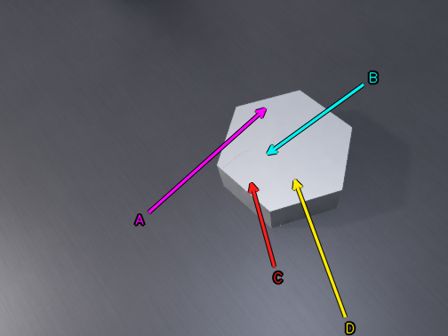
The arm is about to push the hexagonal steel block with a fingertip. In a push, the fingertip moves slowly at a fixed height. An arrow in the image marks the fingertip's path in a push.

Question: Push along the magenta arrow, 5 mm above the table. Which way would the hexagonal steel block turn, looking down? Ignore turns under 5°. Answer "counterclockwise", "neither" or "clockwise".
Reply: clockwise
